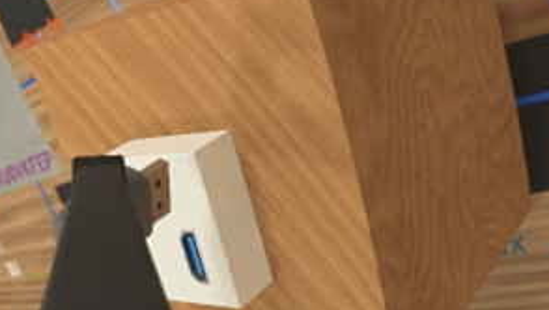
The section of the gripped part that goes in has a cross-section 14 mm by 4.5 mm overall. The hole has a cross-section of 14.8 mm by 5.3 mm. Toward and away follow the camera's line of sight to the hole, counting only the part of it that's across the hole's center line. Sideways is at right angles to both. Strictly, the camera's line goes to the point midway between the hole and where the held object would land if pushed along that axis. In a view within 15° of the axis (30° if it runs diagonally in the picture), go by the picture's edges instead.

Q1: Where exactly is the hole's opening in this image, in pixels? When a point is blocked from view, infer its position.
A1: (193, 257)
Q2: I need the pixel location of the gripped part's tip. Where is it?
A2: (163, 183)
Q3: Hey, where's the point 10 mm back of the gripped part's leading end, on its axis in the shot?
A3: (134, 202)
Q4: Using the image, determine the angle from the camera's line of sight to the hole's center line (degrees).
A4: 51
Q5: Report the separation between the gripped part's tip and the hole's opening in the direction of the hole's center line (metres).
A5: 0.0108
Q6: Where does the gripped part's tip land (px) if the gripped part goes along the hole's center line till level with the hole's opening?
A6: (191, 165)
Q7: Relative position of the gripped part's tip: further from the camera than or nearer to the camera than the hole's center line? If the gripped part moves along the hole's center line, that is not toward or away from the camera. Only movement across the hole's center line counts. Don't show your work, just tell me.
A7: Nearer
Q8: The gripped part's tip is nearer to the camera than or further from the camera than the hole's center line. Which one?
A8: Nearer
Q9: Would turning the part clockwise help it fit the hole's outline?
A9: No.
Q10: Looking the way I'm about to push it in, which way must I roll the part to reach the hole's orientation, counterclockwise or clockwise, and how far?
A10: Counterclockwise, 22°.
